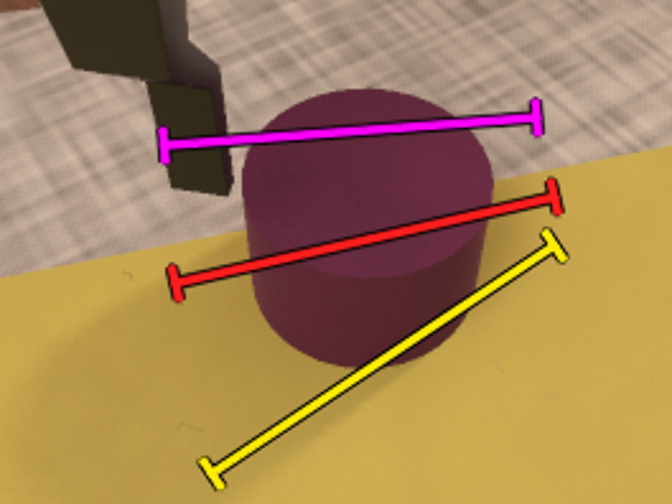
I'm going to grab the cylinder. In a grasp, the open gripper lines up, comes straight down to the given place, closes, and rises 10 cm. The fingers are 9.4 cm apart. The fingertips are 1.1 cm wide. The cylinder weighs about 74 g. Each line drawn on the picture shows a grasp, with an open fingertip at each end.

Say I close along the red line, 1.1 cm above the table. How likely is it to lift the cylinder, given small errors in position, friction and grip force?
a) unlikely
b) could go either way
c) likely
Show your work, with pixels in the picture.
Open fingertips: (175, 283) and (554, 197)
Way in: clear.
The fingers overlap it by 2.4 cm from their tips.
Width at the pads: 5.4 cm
Once gripped, the pads press on it head-on.
Weight: about 74 g
Center of mass: (365, 225), 0.1 cm horizontally from the middle of where it's gripped
The pads can hold that.
Answer: c
